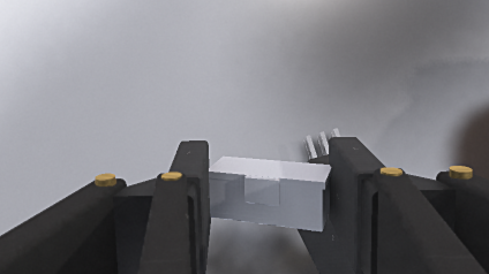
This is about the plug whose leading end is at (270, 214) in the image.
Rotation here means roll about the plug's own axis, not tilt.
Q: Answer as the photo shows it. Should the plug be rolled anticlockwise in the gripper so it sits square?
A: Yes

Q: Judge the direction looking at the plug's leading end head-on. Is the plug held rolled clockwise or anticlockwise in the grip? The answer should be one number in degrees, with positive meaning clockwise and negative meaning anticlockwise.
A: -19
